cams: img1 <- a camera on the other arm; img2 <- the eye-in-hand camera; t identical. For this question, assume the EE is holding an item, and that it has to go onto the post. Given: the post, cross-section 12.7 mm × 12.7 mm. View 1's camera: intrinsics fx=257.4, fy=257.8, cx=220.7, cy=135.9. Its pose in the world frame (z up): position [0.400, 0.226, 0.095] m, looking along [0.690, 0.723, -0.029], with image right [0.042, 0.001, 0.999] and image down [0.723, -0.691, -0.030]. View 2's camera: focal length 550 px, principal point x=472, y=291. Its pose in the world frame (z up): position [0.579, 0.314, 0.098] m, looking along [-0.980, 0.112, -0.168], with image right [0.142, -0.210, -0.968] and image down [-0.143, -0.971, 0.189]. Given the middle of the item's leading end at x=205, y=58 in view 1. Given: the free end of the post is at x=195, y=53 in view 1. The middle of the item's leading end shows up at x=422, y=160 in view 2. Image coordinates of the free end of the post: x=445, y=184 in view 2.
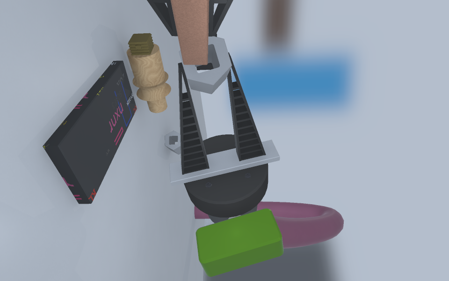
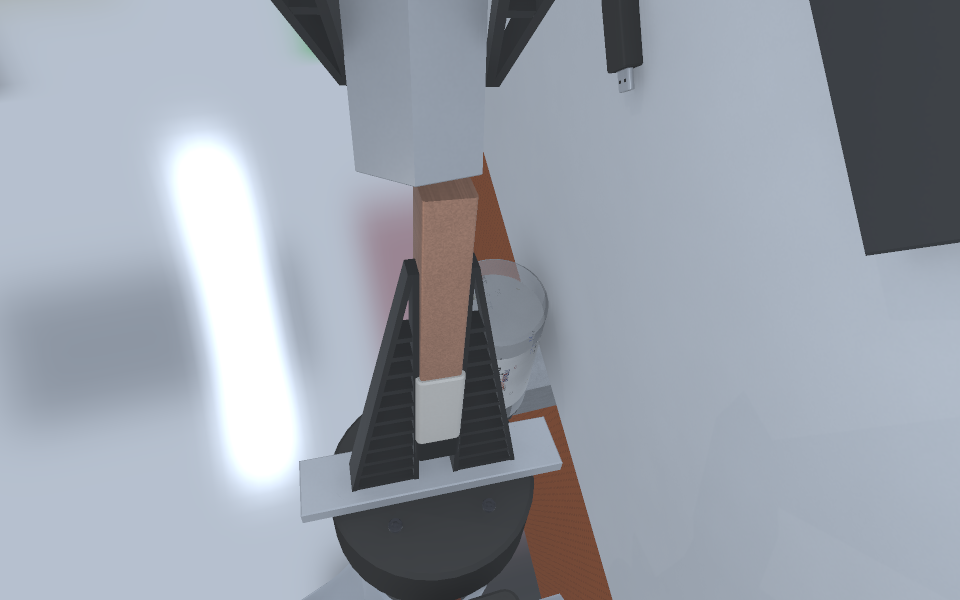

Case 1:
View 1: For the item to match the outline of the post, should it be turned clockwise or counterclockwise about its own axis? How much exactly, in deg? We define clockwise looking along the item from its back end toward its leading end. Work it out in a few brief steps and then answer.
Across its leading end, its midline runs from x=182, y=65 to x=228, y=51
Matched to the post, that would run from x=181, y=58 to x=229, y=58
So it's rolled about 16° clockwise
=> 16° counterclockwise

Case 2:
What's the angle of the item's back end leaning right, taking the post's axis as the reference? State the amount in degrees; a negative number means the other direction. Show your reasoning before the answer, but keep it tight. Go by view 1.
Leading end at x=205, y=58
30 mm back along its center line: x=205, y=70
If it were straight, that would be at x=205, y=78
The difference has a component of 0.4 px right
At about 1.51 px/mm, that's 0.4 / 1.51 = 0.3 mm
Its back end leans asin(0.3 / 30) = 1° that way, so its leading end points left
=> +1

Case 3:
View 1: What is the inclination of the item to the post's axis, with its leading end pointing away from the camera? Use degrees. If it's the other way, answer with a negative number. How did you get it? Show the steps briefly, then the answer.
Leading end at x=205, y=58
30 mm back along its center line: x=205, y=70
If it were straight, that would be at x=205, y=78
The difference has a component of 8.0 px farther from the camera
At about 1.45 px/mm, that's 8.0 / 1.45 = 5.5 mm
Its back end leans asin(5.5 / 30) = 11° that way, so its leading end points closer to the camera
=> -11
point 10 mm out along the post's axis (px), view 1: x=196, y=61
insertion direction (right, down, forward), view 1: [0.06, -0.14, -0.99]
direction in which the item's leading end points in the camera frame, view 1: [0.06, 0.04, -1.00]
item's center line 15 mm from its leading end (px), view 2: x=420, y=88
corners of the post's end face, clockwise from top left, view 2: x=412, y=171, x=465, y=167, x=479, y=197, x=422, y=202
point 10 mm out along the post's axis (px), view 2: x=446, y=143
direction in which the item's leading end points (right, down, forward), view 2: [-0.02, 0.84, 0.54]
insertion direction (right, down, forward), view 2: [-0.07, 0.73, 0.68]
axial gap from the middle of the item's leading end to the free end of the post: 6.2 mm
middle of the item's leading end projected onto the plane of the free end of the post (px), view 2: x=422, y=185
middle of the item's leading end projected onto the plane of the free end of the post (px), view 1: x=205, y=53

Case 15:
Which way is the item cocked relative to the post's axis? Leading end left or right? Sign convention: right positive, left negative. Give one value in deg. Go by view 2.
+3

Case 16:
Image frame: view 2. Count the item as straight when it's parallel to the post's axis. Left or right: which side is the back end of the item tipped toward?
Left
